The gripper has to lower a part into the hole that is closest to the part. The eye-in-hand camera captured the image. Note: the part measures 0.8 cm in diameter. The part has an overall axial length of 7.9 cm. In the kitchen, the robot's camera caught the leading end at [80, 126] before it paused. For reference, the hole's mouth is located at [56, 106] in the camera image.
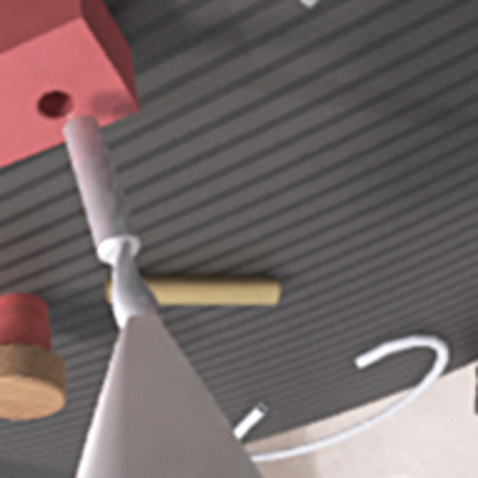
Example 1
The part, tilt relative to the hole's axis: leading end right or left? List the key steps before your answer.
Leading end at [80, 126]
30 mm back along its center line: [113, 230]
If it were straight, that would be at [86, 232]
The difference has a component of 27.4 px right
At about 5.2 px/mm, that's 27.4 / 5.2 = 5.3 mm
Its back end leans asin(5.3 / 30) = 10° that way, so its leading end points left
So: left
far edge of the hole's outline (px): [57, 119]
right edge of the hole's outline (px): [75, 105]
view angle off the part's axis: 44 degrees
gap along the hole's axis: 6.6 mm
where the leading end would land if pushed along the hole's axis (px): [79, 106]
